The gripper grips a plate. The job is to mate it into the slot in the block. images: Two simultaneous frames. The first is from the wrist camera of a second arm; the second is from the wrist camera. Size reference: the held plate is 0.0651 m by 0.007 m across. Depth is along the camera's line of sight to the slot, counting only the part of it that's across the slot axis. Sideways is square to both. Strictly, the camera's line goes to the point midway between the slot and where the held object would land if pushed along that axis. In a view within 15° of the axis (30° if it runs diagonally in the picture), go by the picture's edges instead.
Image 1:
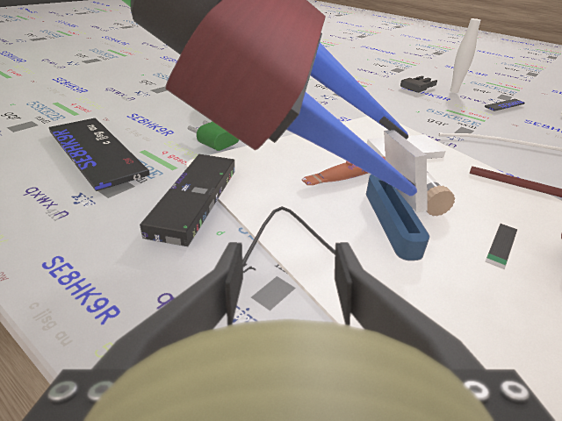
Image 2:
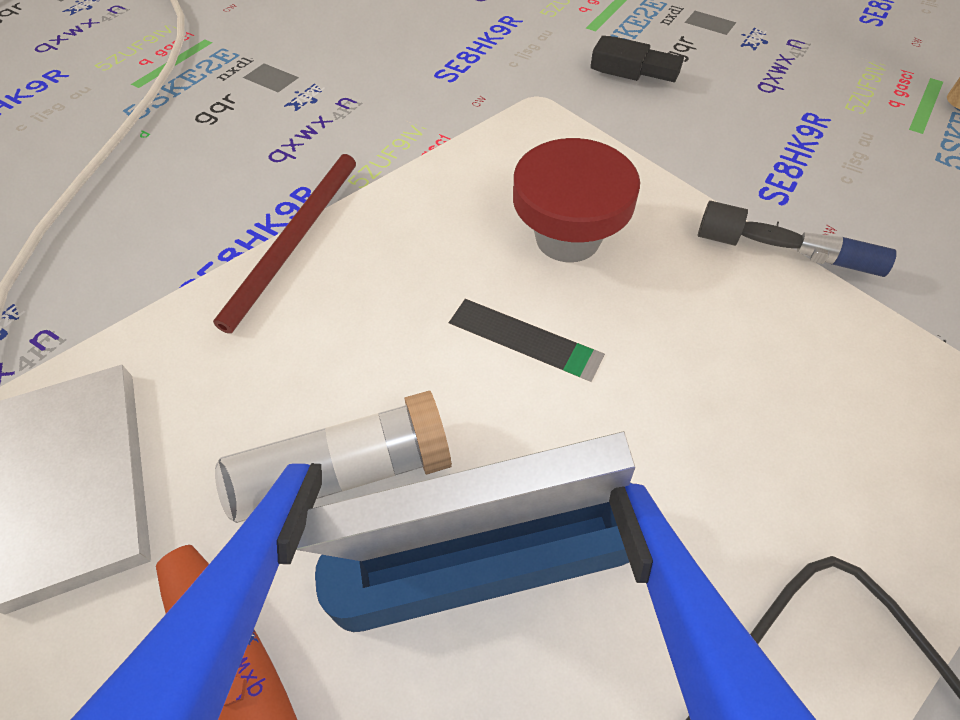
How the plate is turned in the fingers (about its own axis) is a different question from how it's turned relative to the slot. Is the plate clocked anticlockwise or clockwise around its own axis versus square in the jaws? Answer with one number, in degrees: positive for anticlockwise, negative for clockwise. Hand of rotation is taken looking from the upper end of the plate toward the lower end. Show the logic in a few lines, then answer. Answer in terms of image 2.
Across its lower end, its midline runs from [359, 546] to [620, 483]
Square in the fingers, that would run from [359, 511] to [626, 519]
So it's rolled about 15° anticlockwise
Answer: +15
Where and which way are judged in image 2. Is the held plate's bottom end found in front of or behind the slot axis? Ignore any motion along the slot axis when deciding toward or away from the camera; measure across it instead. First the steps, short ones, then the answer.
Image 2: lower end at [488, 515], slot at [491, 540]
Image 1: lower end at [404, 192], slot at [397, 204]
Let g be the gap along the axis, d the offset away from image 2's camera, and s the offset to the right in image 2
s ≈ -0.8 mm
In image 2 it looks 5.8 mm out along the axis: 0.31 g + 0.95 d + 0.01 s = 5.8
In image 1 it looks 9.2 mm out along the axis: 0.85 g + 0.12 d - 0.52 s = 9.2
Solving: g = 9.9 mm, d = 2.9 mm
Answer: behind
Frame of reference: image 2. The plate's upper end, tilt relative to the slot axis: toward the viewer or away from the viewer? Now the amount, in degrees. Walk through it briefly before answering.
Lower end at [488, 515]
30 mm back along its center line: [465, 496]
If it were straight, that would be at [488, 462]
The difference has a component of 32.1 px toward the viewer
At about 4.68 px/mm, that's 32.1 / 4.68 = 6.9 mm
Its upper end leans asin(6.9 / 30) = 13° that way, so its lower end points away from the viewer
Answer: toward, 13°
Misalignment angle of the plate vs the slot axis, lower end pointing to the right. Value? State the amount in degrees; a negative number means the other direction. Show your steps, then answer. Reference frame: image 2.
Lower end at [488, 515]
30 mm back along its center line: [465, 496]
If it were straight, that would be at [488, 462]
The difference has a component of 22.0 px to the left
At about 5.02 px/mm, that's 22.0 / 5.02 = 4.4 mm
Its upper end leans asin(4.4 / 30) = 8° that way, so its lower end points to the right
Answer: +8
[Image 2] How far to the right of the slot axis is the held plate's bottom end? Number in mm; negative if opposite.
-0.8
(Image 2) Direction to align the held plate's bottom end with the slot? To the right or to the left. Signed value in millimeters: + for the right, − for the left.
+0.8
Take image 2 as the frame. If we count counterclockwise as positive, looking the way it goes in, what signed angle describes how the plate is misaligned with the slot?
-3°
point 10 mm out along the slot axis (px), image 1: [400, 192]
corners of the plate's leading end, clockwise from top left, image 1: [386, 177], [395, 175], [427, 210], [416, 212]
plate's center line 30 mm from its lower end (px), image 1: [403, 151]
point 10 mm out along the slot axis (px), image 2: [491, 526]
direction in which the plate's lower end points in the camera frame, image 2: [0.15, 0.35, 0.92]
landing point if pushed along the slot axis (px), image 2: [488, 529]
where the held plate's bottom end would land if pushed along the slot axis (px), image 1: [401, 204]
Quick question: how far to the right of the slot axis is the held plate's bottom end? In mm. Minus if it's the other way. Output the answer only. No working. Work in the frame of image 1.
+2.5
